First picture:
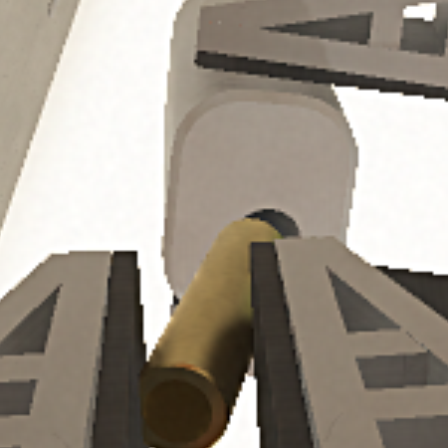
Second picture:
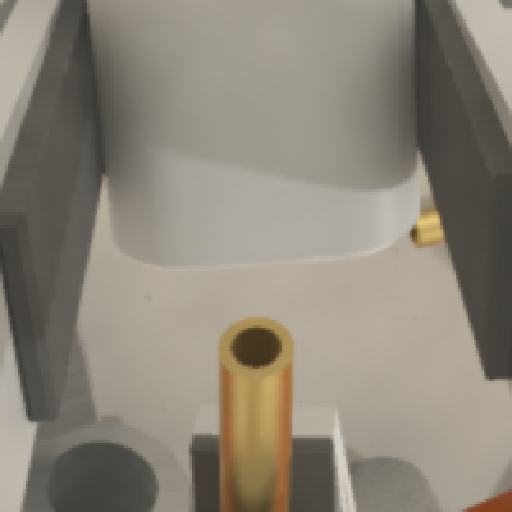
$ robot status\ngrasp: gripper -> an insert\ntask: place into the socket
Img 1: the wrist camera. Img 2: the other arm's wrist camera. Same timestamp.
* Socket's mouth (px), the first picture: [267, 241]
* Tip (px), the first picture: [250, 254]
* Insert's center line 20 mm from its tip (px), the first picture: [210, 341]
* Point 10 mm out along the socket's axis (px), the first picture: [274, 282]
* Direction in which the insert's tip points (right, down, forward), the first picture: [0.10, -0.29, 0.95]
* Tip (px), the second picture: [256, 347]
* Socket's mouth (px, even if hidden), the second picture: [302, 212]
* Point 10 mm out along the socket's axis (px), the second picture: [308, 317]
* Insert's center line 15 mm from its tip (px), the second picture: [255, 460]
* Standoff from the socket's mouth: 14.7 mm
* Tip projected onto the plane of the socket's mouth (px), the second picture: [246, 197]
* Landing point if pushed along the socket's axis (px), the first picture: [241, 196]

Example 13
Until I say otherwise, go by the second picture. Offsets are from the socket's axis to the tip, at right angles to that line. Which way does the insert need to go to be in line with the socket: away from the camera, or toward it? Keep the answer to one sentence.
It needs to go toward the camera.

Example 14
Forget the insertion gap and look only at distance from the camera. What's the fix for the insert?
Move it toward the camera.

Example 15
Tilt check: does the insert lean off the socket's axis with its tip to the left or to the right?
Right

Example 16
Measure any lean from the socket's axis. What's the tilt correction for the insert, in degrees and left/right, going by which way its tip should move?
4° left

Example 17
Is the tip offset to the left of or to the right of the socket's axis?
Left

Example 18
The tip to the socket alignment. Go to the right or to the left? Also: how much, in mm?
Right, 4.7 mm

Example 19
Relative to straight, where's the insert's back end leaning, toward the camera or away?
It's leaning away from the camera.

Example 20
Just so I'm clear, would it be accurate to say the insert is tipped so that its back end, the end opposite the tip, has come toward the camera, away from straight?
No
